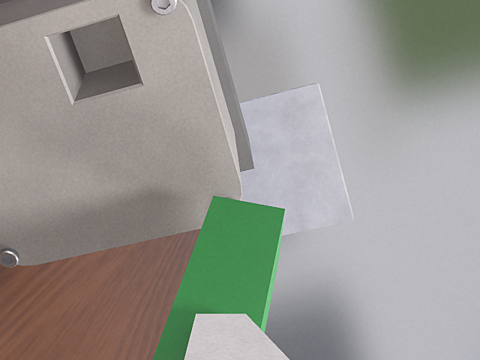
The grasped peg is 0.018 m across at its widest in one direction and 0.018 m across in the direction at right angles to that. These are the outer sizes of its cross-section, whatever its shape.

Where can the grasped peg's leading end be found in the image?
x=246, y=229
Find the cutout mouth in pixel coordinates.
x=94, y=61
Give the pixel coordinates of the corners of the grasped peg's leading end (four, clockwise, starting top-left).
x=213, y=195, x=285, y=208, x=278, y=262, x=210, y=248
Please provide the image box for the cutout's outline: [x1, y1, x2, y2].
[47, 17, 140, 102]
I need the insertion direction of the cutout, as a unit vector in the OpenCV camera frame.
[0.06, -0.44, 0.90]
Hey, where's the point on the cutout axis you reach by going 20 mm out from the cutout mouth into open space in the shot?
x=81, y=93
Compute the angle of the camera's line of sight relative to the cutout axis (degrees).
22°
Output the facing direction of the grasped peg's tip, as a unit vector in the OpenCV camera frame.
[0.31, -0.49, 0.81]
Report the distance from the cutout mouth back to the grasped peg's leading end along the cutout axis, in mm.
12.3 mm
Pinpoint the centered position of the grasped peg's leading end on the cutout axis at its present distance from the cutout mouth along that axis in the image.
x=87, y=80
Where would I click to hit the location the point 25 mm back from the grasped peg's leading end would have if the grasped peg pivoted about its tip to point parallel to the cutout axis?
x=255, y=297
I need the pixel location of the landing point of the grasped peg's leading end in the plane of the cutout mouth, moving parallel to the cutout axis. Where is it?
x=242, y=202
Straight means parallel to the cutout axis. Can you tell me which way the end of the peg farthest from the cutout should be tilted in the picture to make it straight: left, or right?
Right
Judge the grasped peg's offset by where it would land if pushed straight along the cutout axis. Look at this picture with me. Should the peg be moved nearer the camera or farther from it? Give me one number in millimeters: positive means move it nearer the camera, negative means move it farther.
+39.4 mm
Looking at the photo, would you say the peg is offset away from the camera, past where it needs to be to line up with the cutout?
Yes
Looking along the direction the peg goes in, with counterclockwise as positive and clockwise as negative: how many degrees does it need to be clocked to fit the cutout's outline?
18°
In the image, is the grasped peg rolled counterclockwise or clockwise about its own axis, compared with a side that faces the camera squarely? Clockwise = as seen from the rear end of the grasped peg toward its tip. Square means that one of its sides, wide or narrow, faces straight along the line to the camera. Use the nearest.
Counterclockwise
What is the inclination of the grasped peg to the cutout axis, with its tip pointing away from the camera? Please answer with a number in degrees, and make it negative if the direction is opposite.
-5
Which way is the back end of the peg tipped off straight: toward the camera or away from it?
The back end is tipped away from the camera.
